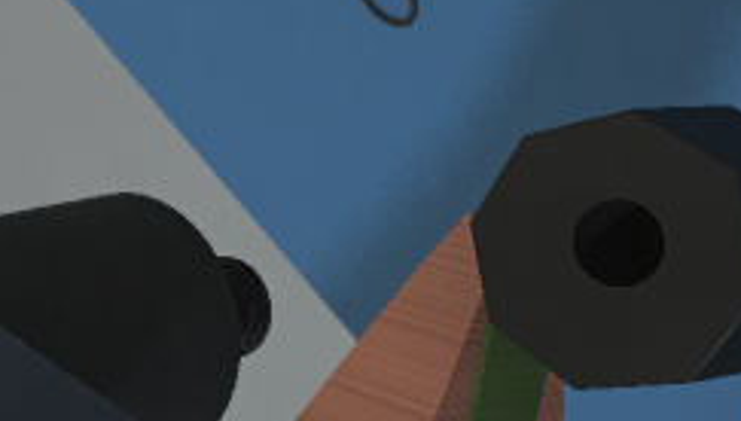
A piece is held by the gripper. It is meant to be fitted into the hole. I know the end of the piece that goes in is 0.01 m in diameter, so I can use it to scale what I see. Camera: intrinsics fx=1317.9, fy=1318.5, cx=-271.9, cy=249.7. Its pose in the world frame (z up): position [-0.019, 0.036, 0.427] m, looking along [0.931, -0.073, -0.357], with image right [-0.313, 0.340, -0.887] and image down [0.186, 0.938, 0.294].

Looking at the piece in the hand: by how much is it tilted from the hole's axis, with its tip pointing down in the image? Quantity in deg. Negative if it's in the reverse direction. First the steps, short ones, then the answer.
Tip at (231, 305)
20 mm back along its center line: (74, 335)
If it were straight, that would be at (66, 325)
The difference has a component of 10.6 px down in the image
At about 11.32 px/mm, that's 10.6 / 11.32 = 0.9 mm
Its back end leans asin(0.9 / 20) = 3° that way, so its tip points up in the image
Final answer: -3
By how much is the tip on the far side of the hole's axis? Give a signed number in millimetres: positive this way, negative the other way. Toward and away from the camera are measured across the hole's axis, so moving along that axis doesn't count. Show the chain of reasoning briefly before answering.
Tip at (231, 305), hole at (617, 243)
Gap along the axis ≈ 62.9 mm
Pushed straight in, it lands at (631, 258)
Its miss has a component of 11.6 px toward the camera
Scale that way ≈ 8.91 px/mm
Offset = 11.6 / 8.91 = 1.3 mm
Final answer: -1.3
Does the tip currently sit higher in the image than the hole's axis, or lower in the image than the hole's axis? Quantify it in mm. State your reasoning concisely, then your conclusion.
Tip at (231, 305), hole at (617, 243)
Gap along the axis ≈ 62.9 mm
Pushed straight in, it lands at (631, 258)
Its miss has a component of 16.9 px down in the image
Scale that way ≈ 8.63 px/mm
Offset = 16.9 / 8.63 = 2.0 mm
Final answer: 2.0 mm lower
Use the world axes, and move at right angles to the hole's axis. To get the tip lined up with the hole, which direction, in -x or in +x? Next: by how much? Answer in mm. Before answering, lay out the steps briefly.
Move down in the image ≈ -2.0 mm, along [0.08, 0.97, 0.22]
Move away from the camera ≈ 1.3 mm, along [0.99, -0.10, 0.08]
x: -2.0 × 0.08 + 1.3 × 0.99 = 1.1 mm
Final answer: 1.1 mm +x
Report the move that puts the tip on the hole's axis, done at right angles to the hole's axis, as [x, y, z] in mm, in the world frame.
[1.1, -2.0, -0.3]
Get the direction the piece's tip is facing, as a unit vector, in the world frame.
[0.14, 0.16, -0.98]
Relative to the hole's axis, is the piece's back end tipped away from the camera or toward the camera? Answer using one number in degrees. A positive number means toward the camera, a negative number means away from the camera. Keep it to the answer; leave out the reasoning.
2
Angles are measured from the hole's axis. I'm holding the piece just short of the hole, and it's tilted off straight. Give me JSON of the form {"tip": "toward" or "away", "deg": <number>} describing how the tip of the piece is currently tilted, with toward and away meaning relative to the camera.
{"tip": "away", "deg": 2}
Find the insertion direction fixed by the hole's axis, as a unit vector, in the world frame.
[0.10, 0.21, -0.97]
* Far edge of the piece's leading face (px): (193, 310)
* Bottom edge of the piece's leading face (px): (240, 355)
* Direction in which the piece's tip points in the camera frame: [0.88, -0.11, 0.47]
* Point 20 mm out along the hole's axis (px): (506, 255)
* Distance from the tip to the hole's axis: 2.3 mm
